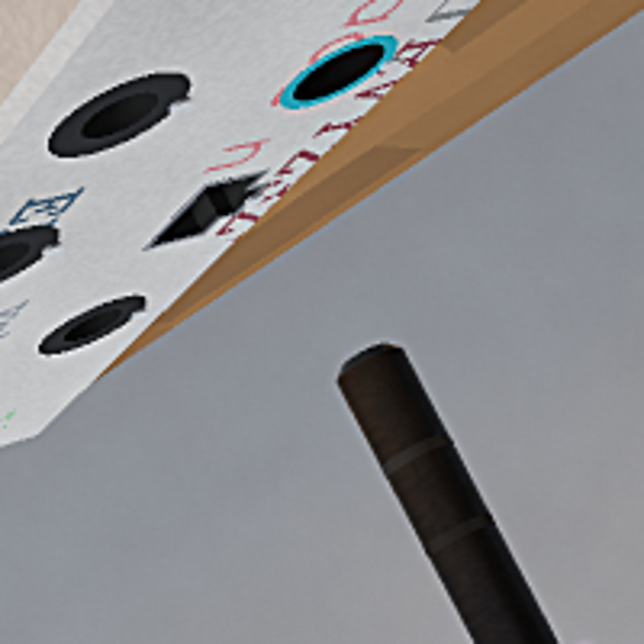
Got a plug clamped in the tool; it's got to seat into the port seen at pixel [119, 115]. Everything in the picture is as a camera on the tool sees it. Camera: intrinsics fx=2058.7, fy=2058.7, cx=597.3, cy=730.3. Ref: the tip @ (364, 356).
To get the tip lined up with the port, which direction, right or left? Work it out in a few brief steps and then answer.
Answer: Tip at (364, 356), port at (119, 115)
Gap along the axis ≈ 24.8 mm
Pushed straight in, it lands at (223, 91)
Its miss has a component of 103.1 px right
Scale that way ≈ 12.27 px/mm
Offset = 103.1 / 12.27 = 8.4 mm
Answer: Left
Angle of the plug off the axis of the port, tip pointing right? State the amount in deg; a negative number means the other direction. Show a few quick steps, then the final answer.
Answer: Tip at (364, 356)
20 mm back along its center line: (476, 567)
If it were straight, that would be at (477, 567)
The difference has a component of 0.7 px left
At about 11.94 px/mm, that's 0.7 / 11.94 = 0.1 mm
Its tail end leans asin(0.1 / 20) = 0° that way
Answer: 0
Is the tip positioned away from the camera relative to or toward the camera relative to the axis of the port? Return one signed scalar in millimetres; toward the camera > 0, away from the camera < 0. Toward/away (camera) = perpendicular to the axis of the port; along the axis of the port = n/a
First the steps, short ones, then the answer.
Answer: Tip at (364, 356), port at (119, 115)
Gap along the axis ≈ 24.8 mm
Pushed straight in, it lands at (223, 91)
Its miss has a component of 26.1 px away from the camera
Scale that way ≈ 4.13 px/mm
Offset = 26.1 / 4.13 = 6.3 mm
Answer: -6.3
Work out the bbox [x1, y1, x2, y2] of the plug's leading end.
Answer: [341, 342, 388, 369]
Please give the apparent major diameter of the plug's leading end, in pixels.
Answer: 53 px
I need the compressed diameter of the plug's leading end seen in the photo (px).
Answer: 11 px
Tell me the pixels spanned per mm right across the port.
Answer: 12.5
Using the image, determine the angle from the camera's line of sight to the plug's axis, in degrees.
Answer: 78°
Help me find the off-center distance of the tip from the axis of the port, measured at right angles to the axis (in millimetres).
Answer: 10.5 mm
